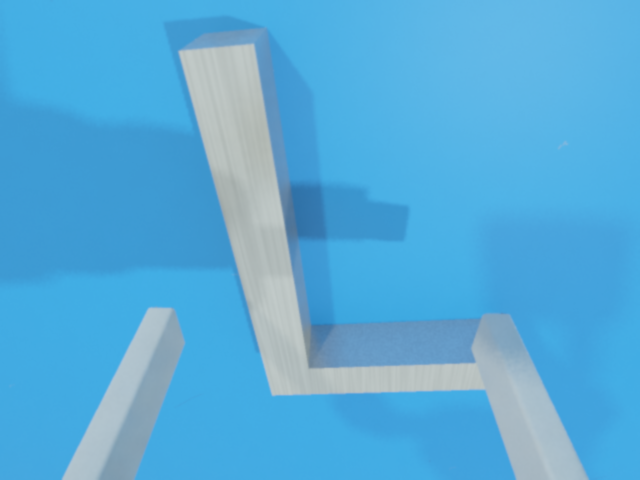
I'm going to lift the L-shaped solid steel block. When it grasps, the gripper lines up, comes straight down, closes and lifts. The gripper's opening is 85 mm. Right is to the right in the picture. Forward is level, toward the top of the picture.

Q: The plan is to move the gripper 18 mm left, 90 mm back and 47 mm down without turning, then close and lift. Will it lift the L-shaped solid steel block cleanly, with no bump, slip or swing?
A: No.

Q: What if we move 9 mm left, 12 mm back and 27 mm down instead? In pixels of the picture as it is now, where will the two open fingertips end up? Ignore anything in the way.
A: [185, 289] and [420, 293]

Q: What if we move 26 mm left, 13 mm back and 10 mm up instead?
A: [92, 377] and [383, 383]

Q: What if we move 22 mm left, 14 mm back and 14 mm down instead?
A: [138, 317] and [387, 321]

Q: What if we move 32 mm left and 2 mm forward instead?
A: [70, 315] and [363, 321]
